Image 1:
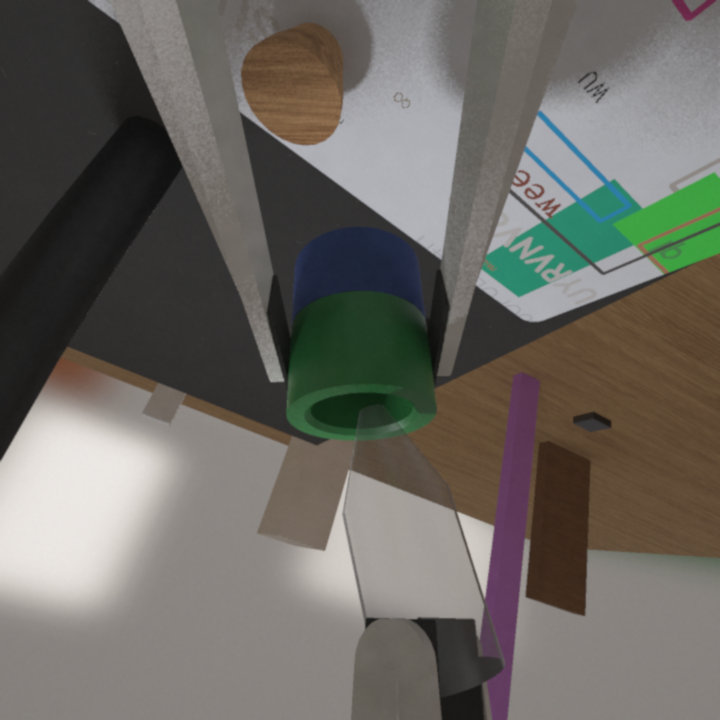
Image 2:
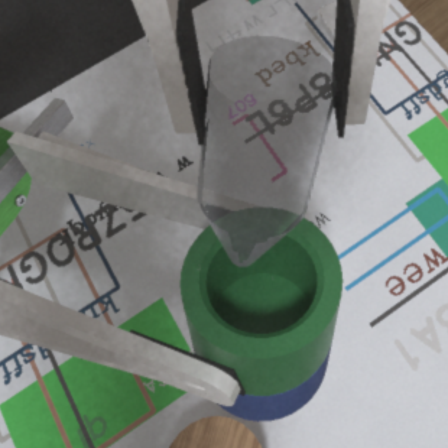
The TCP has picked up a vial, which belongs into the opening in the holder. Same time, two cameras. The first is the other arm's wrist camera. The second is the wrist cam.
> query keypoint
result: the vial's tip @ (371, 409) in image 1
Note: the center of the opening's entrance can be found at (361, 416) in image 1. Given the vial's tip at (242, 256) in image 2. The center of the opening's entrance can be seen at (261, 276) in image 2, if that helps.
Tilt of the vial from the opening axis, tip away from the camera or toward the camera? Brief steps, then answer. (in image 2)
If it were straight, the vial would be seen about 28° from end-on
It's seen about 38° from end-on
Its back end leans 38 - 28 = 10° away from the camera, so its tip points toward the camera
So: Toward
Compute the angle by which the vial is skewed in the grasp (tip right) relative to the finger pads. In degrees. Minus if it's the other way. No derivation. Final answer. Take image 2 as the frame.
-10
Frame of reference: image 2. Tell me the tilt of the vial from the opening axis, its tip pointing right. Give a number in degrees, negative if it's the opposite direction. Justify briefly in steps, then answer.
Tip at (242, 256)
50 mm back along its center line: (265, 123)
If it were straight, that would be at (235, 147)
The difference has a component of 31.0 px right
At about 4.4 px/mm, that's 31.0 / 4.4 = 7.0 mm
Its back end leans asin(7.0 / 50) = 8° that way, so its tip points left
So: -8
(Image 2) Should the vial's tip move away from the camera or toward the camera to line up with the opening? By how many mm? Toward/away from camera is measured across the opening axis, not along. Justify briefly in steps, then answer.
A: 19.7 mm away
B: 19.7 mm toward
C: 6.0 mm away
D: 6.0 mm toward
Image 2: tip at (242, 256), opening at (261, 276)
Image 1: tip at (371, 409), opening at (361, 416)
Let g be the gap along the axis, d the offset away from image 2's camera, and s the offset to the right in image 2
s ≈ -5.2 mm
In image 2 it looks 5.6 mm out along the axis: 0.45 g + 0.89 d + 0.03 s = 5.6
In image 1 it looks -1.9 mm out along the axis: 0.93 g - 0.17 d + 0.33 s = -1.9
Solving: g = 0.9 mm, d = 6.0 mm
So: D
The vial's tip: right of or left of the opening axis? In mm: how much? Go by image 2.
Left, 5.2 mm
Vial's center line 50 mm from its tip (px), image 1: (422, 603)
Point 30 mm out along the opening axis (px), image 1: (365, 521)
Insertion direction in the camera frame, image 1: [-0.03, -0.87, 0.49]
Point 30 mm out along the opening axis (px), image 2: (260, 219)
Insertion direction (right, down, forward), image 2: [-0.03, 0.66, 0.75]
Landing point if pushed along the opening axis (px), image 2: (242, 257)
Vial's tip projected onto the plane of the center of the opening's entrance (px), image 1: (371, 406)
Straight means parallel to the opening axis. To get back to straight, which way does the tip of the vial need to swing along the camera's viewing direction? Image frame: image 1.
Away from the camera
